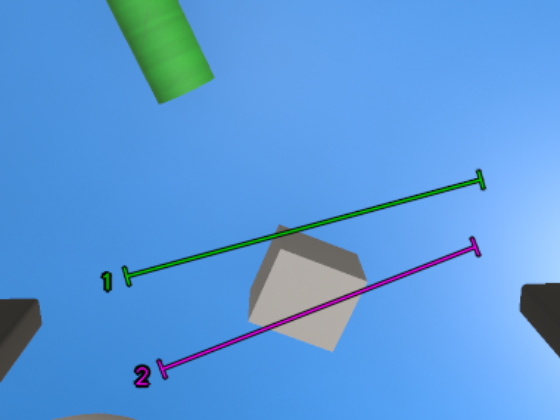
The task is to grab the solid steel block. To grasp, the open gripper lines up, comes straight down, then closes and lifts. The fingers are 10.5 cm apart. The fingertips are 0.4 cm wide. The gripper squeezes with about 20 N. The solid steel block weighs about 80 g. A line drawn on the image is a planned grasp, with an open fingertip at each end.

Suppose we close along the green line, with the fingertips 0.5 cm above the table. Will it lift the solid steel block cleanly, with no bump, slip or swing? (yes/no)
no
